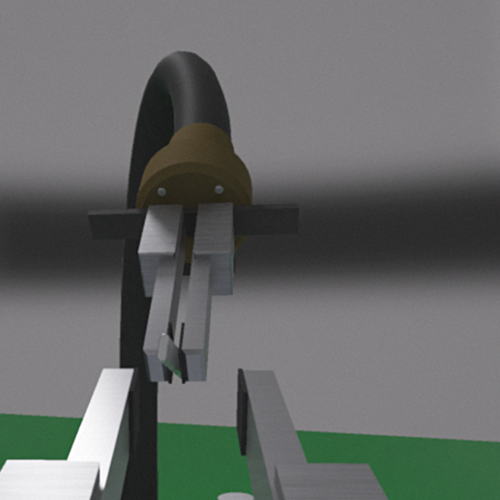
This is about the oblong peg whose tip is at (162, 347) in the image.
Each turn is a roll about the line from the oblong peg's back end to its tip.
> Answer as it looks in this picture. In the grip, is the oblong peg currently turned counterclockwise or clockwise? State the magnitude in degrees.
7° clockwise
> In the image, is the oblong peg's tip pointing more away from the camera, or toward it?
toward
